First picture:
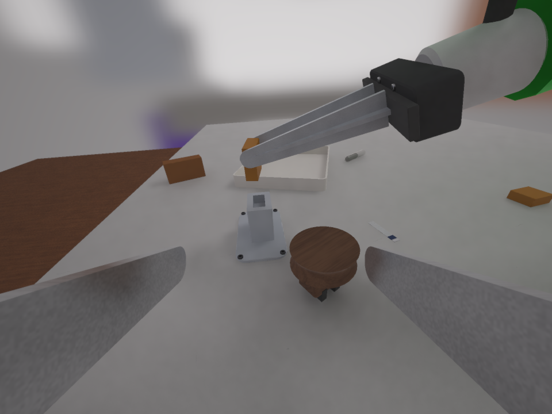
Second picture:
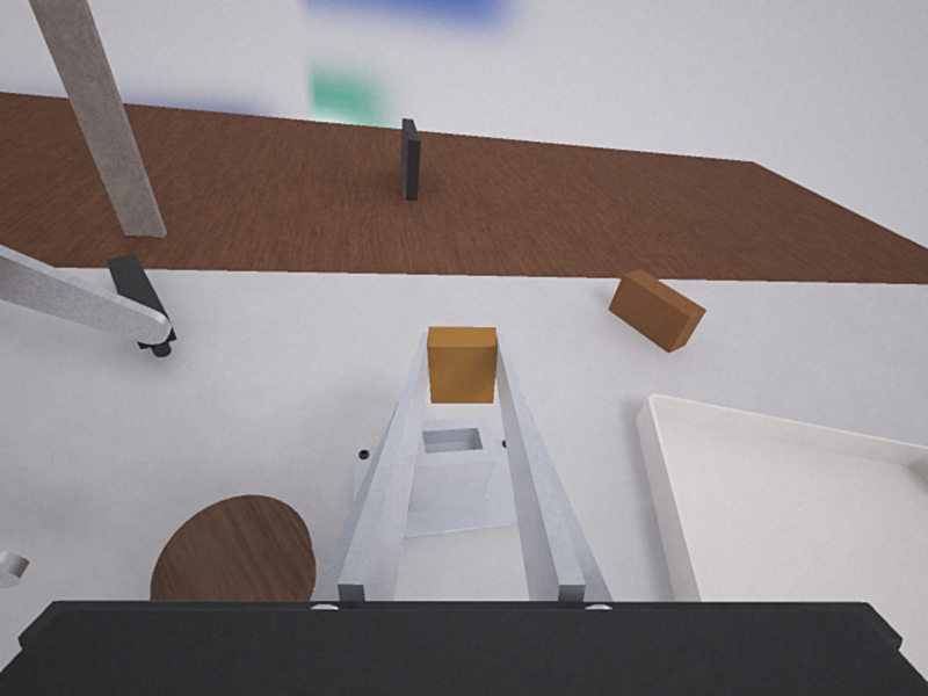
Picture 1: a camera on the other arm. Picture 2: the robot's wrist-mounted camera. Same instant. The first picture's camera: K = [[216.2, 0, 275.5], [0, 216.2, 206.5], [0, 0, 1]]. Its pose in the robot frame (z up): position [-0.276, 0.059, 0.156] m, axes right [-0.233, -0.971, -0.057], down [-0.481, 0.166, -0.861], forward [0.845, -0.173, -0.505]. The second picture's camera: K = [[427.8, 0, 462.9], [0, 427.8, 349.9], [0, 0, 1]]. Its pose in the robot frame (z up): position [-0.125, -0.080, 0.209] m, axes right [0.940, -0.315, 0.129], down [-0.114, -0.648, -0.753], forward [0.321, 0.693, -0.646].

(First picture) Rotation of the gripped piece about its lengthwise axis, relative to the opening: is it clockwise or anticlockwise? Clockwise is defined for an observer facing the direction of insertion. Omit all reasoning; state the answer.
clockwise
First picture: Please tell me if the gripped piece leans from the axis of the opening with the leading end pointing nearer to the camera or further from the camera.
further
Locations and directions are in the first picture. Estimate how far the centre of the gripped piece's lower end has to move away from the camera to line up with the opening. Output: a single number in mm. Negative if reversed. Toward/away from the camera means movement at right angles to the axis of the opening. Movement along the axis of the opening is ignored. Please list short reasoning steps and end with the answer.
The first picture: leading end at [254, 174], opening at [258, 200]
The second picture: leading end at [462, 394], opening at [452, 440]
Let g be the gap along the axis, d the offset away from the first picture's camera, and s the offset to the right in the first picture
s ≈ -1.8 mm
In the first picture it looks 27.0 mm out along the axis: 0.88 g + 0.47 d = 27.0
In the second picture it looks 0.6 mm across the axis (right is positive): 0.94 d + 0.33 s = 0.6
Solving: g = 30.0 mm, d = 1.3 mm
Answer: -1.3
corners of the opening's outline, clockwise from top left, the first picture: [252, 195], [264, 194], [265, 206], [253, 207]
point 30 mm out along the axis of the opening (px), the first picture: [256, 174]
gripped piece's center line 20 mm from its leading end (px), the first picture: [252, 156]
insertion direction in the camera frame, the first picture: [0.06, 0.86, 0.51]
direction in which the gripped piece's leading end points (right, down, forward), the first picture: [0.04, 0.79, 0.61]
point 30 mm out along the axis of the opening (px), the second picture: [460, 397]
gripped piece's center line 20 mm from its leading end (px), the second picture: [462, 360]
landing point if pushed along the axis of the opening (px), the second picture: [454, 436]
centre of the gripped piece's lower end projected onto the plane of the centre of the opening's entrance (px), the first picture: [257, 200]
